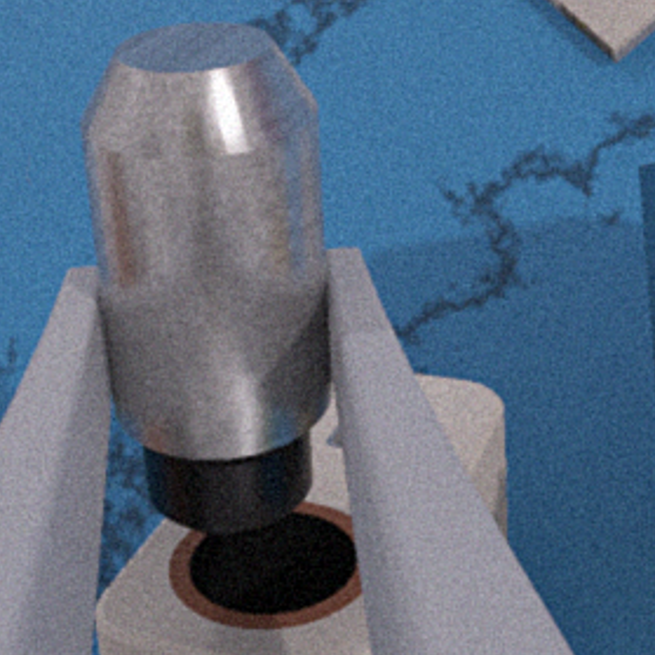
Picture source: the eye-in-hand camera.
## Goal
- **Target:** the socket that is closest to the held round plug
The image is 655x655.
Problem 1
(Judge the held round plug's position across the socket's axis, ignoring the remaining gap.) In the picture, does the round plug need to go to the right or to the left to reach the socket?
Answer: It needs to go to the right.
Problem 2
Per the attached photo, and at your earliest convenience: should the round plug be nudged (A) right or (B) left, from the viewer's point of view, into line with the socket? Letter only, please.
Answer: A
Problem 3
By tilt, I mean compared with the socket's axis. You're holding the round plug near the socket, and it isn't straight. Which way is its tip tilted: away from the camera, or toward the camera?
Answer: away
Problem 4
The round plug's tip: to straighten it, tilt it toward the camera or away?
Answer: Toward, by 4°.
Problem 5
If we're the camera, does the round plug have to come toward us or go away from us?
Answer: toward us
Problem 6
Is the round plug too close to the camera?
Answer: No.
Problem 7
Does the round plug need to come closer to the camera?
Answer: Yes.
